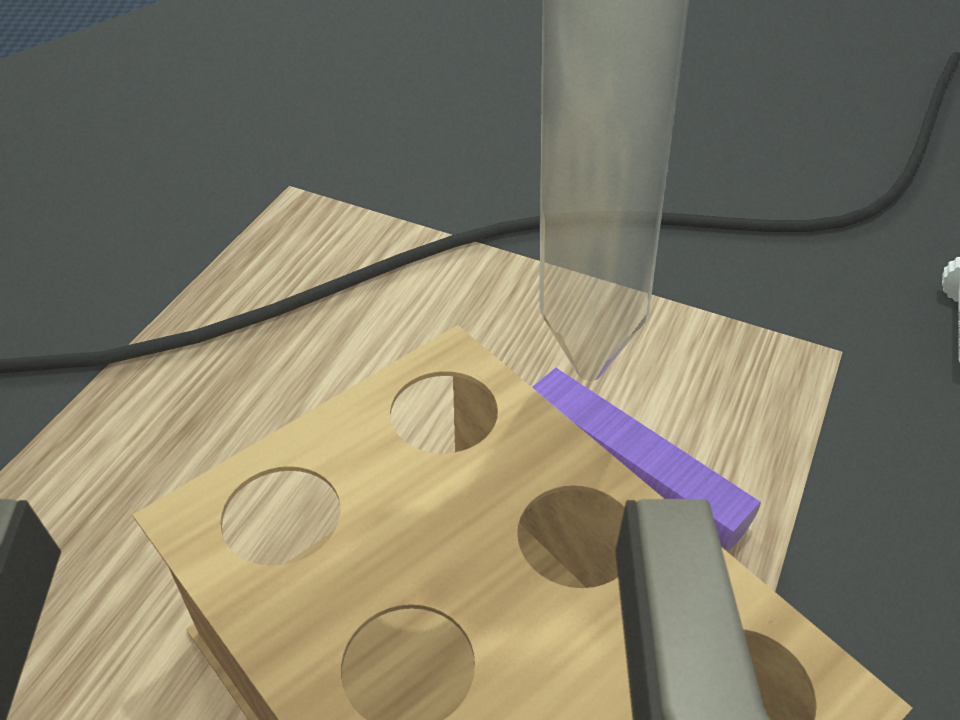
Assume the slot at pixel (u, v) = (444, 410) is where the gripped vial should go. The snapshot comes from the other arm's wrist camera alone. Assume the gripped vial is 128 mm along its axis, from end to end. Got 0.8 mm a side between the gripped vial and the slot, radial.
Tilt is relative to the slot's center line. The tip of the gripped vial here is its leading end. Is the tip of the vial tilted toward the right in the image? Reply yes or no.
yes

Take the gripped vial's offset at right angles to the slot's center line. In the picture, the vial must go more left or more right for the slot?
More left

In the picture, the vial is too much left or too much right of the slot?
Too much right

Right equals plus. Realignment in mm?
-38.1 mm

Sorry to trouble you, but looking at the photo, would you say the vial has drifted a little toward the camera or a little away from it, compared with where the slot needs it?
away

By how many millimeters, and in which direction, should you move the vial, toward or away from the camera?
9.0 mm toward the camera

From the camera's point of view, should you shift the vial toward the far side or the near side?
The near side
